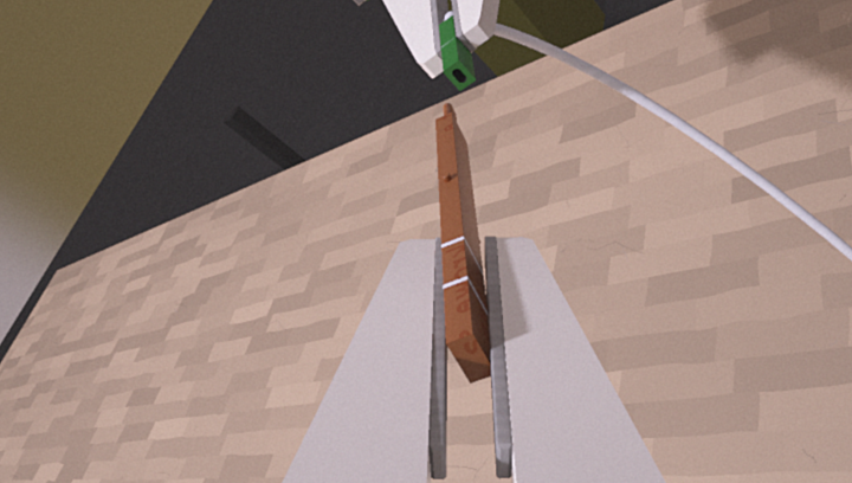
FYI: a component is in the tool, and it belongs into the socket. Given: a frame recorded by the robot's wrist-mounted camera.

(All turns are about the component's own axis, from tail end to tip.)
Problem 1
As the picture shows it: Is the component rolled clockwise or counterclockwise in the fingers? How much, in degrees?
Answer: counterclockwise, 22.3°

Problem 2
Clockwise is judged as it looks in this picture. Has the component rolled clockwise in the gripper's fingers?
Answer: no

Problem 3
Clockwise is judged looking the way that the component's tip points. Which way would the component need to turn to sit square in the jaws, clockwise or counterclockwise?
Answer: clockwise

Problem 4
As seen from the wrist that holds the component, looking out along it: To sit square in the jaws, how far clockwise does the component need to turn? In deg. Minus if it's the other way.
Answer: 22.3
